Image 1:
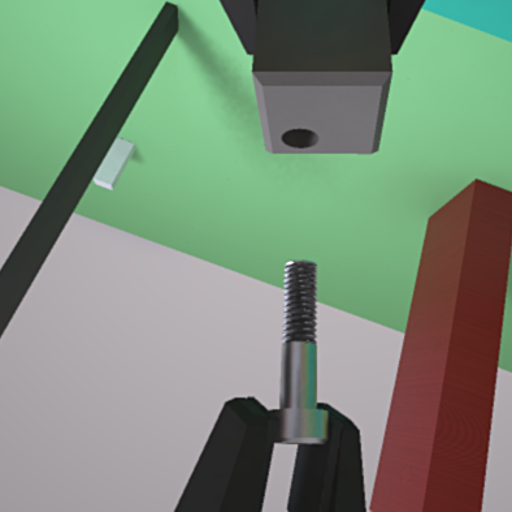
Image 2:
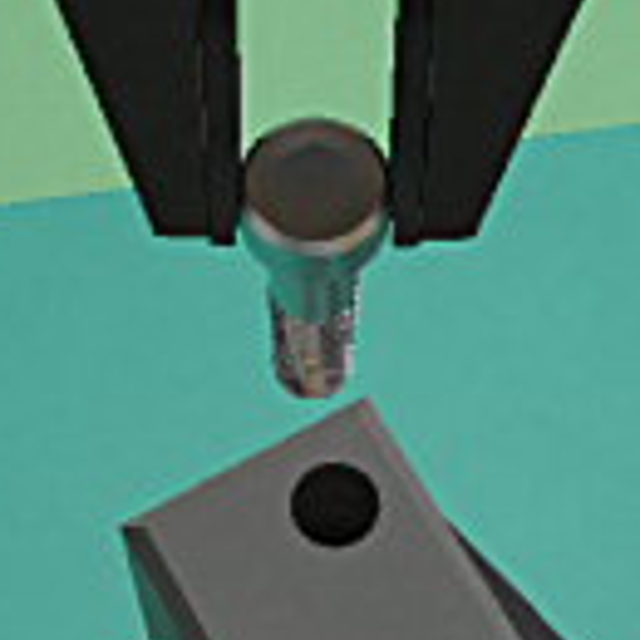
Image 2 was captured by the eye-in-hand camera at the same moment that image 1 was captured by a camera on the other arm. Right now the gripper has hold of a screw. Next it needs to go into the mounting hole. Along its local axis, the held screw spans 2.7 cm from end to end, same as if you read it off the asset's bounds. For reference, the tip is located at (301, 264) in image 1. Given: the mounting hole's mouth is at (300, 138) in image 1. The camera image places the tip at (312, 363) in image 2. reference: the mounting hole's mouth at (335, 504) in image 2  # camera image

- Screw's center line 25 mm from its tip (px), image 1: (297, 427)
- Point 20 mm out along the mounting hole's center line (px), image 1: (297, 235)
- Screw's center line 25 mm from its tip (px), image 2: (314, 197)
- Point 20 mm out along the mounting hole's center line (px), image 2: (339, 414)
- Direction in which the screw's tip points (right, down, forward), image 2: [0.03, 0.34, 0.94]
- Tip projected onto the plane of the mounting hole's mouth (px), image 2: (310, 479)
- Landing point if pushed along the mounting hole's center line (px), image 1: (303, 146)
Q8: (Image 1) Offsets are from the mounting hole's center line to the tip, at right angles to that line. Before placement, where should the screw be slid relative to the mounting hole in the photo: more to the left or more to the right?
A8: It should be slid more to the left.
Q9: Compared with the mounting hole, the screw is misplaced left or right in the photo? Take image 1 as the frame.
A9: Right
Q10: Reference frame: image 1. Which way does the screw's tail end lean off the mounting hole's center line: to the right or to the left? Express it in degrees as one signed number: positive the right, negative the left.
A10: 0
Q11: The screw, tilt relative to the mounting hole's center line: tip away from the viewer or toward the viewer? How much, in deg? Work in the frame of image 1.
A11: 0°
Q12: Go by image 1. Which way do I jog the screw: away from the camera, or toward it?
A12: toward
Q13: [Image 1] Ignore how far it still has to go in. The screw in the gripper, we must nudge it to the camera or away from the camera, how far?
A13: To the camera, 2.9 mm.
